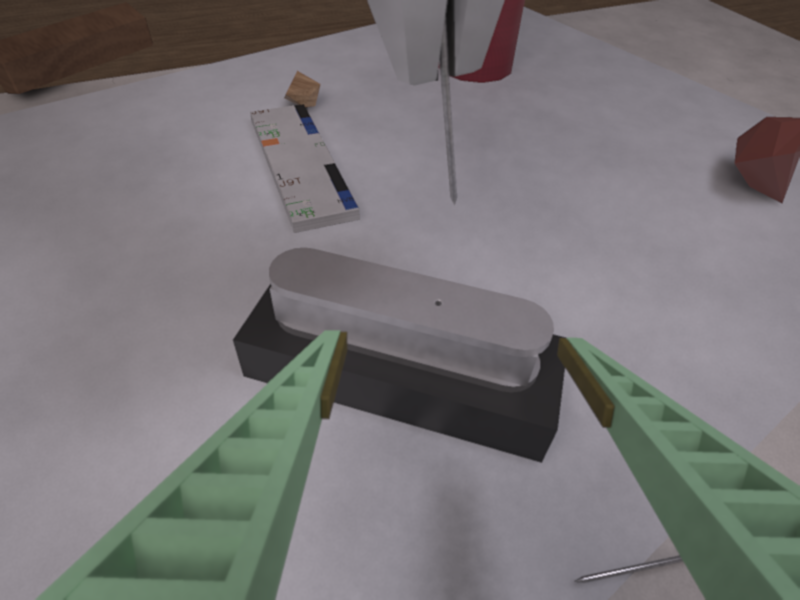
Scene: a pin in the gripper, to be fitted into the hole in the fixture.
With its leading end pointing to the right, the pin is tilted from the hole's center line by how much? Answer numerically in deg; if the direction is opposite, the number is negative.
8.8

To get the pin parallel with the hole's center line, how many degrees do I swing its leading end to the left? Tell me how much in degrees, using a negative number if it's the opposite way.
8.8

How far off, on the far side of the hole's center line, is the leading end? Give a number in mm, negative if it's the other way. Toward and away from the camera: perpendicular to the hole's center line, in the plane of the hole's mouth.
0.6

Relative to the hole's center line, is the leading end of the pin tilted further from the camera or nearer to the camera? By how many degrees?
7.7° further
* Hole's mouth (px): (438, 302)
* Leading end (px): (454, 204)
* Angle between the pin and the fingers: 17.8°
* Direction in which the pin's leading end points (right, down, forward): [0.13, 0.59, 0.79]

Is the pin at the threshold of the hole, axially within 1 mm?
No
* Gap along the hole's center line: 42.7 mm
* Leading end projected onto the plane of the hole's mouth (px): (441, 301)
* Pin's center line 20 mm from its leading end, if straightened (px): (462, 145)
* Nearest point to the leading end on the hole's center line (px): (451, 205)
